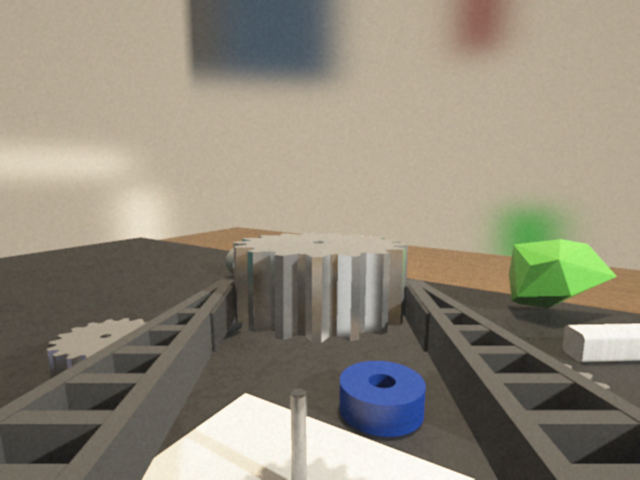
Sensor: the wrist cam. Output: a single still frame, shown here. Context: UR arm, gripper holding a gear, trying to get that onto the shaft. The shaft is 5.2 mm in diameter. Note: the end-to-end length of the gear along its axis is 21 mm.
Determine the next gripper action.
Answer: Tilt the gear's upper end 2.5 degrees toward the viewer, pivoting on its bottom. Shift the gear 6.7 mm to the left and 1.8 mm toward the viewer. Then push it straight on.
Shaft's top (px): [298, 391]
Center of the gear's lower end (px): [319, 310]
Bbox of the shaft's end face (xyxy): [292, 388, 304, 395]
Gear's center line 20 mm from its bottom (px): [320, 246]
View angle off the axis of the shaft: 59.1 degrees
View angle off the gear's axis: 72.5 degrees
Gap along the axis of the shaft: 26.4 mm
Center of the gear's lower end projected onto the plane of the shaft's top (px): [319, 388]
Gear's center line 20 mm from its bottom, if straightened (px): [319, 246]
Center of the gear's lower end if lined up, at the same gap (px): [297, 312]
